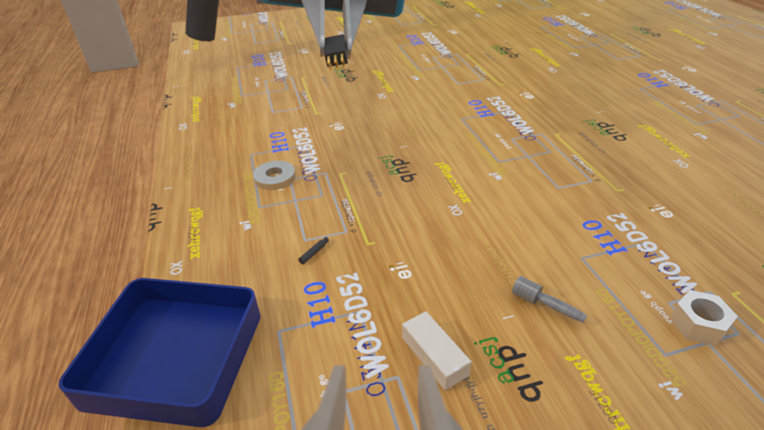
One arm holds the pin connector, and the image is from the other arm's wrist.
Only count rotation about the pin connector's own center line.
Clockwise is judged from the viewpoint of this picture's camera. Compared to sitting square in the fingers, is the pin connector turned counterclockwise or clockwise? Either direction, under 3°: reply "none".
counterclockwise
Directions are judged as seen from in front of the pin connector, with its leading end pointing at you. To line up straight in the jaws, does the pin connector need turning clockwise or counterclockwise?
clockwise
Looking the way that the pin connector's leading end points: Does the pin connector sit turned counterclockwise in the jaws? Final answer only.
no
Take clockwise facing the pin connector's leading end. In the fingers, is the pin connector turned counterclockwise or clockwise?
counterclockwise
